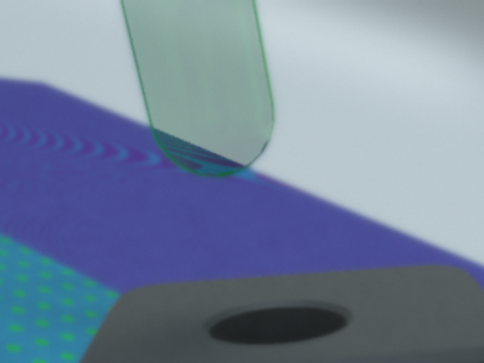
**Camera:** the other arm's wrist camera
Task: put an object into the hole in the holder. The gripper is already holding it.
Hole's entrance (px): (278, 320)
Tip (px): (225, 174)
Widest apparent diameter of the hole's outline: 139 px
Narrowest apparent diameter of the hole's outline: 40 px
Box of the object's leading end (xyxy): [213, 171, 237, 177]
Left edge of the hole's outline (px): (208, 326)
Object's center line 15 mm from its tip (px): (191, 12)
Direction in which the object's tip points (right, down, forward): [0.14, 0.90, 0.42]
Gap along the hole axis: 13 mm
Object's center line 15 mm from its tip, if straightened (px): (208, 10)
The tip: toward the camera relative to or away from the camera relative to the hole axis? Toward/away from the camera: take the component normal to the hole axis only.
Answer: Away
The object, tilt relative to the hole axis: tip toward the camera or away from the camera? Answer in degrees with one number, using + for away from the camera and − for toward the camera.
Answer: 3.0
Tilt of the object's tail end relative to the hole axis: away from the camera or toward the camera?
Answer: Toward
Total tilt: 6.7 degrees
